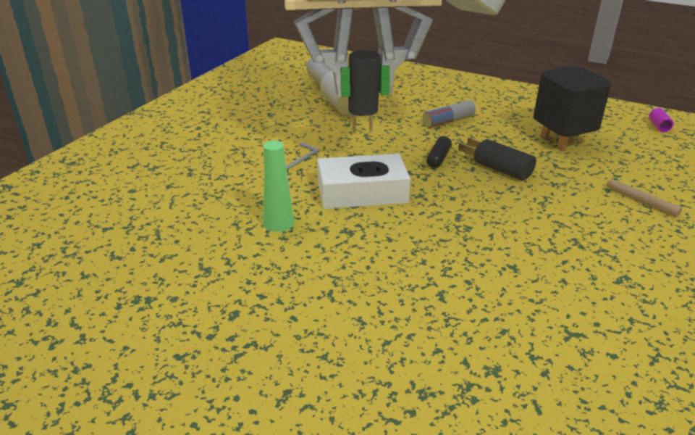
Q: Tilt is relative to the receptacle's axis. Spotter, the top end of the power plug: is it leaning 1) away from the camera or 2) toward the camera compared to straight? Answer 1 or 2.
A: 2

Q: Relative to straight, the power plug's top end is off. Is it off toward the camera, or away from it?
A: toward

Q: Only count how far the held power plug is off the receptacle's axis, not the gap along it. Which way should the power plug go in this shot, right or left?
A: It should go right.

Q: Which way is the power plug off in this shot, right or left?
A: It's off to the left.

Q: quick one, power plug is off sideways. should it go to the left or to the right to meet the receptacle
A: to the right

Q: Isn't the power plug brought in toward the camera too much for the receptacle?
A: No
